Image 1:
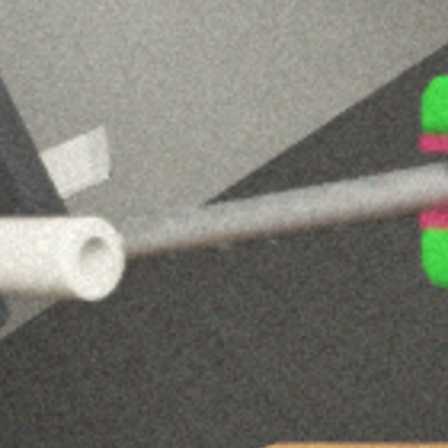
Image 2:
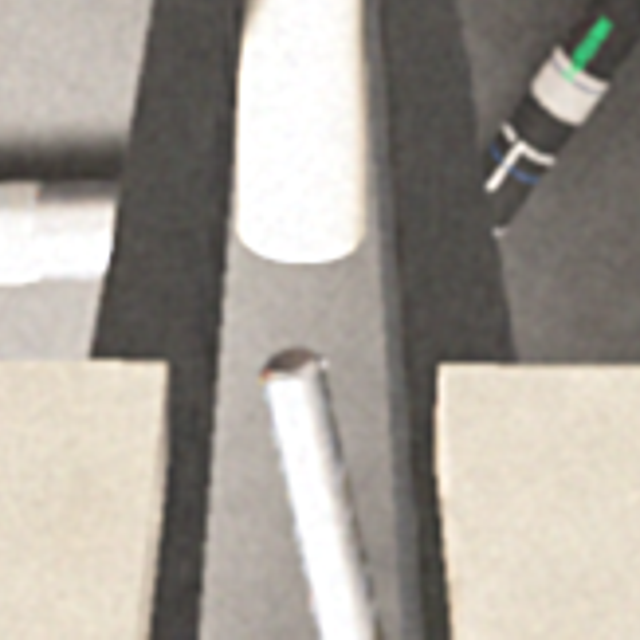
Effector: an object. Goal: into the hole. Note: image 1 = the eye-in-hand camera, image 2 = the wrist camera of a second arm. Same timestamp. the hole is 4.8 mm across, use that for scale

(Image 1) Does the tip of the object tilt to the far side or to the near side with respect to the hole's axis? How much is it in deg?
Near side, 11 degrees
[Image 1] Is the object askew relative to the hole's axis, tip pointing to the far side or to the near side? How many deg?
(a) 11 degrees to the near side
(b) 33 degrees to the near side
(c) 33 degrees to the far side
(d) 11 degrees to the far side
a
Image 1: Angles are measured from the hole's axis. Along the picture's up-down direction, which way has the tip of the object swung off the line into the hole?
Downward
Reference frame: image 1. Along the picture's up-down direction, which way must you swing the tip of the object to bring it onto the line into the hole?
Upward
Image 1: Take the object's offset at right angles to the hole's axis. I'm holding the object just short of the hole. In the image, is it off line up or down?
up
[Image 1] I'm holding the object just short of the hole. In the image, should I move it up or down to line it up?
down
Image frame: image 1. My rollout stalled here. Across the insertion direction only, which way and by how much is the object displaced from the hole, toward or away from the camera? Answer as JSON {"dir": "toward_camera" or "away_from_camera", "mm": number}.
{"dir": "toward_camera", "mm": 2.3}
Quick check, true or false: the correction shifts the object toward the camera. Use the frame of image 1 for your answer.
False
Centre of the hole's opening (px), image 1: (96, 258)
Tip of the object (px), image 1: (129, 242)
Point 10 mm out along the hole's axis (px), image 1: (162, 259)
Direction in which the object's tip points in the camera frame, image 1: [-0.92, 0.19, 0.35]
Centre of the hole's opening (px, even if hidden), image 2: (302, 235)
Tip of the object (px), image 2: (289, 360)
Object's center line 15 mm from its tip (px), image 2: (335, 566)
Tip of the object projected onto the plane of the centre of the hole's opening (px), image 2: (291, 252)
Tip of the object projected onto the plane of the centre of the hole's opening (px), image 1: (79, 242)
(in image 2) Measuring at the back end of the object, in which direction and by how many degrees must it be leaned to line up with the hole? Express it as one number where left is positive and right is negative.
+13°
